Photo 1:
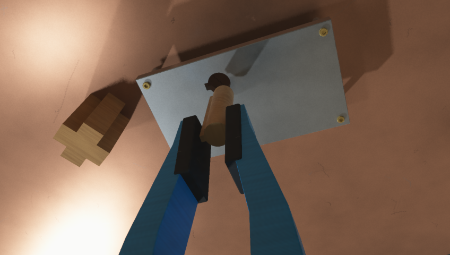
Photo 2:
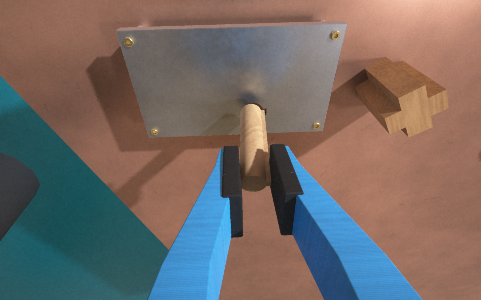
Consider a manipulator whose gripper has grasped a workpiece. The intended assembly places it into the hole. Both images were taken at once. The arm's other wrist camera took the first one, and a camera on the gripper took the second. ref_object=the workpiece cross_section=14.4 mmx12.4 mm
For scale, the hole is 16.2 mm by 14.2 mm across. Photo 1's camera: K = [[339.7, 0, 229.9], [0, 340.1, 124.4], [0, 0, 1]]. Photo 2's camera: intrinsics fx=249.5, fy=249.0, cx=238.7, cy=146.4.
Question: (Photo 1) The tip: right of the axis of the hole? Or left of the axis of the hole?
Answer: Right
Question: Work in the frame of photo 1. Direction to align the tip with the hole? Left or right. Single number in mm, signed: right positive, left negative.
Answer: -4
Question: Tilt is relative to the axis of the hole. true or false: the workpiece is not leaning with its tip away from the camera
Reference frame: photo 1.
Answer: false
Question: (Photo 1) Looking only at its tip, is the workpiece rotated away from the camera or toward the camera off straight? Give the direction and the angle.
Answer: Away from the camera, 6.5°
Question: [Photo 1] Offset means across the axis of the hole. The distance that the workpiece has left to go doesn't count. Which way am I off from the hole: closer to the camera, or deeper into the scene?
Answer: Deeper into the scene.
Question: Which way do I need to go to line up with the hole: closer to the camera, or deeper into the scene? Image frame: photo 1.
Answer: Closer to the camera.
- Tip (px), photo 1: [223, 95]
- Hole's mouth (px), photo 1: [219, 83]
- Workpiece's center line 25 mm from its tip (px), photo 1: [221, 110]
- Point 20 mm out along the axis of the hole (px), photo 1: [216, 97]
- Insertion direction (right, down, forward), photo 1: [0.05, -0.51, 0.86]
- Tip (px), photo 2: [250, 112]
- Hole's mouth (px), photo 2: [252, 112]
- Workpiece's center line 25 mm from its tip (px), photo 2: [251, 140]
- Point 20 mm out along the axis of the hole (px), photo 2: [255, 130]
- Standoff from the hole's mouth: 8 mm
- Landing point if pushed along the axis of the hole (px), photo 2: [249, 106]
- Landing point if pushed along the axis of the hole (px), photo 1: [224, 89]
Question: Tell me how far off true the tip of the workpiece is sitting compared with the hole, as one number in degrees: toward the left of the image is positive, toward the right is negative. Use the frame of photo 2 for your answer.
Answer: -3.7°
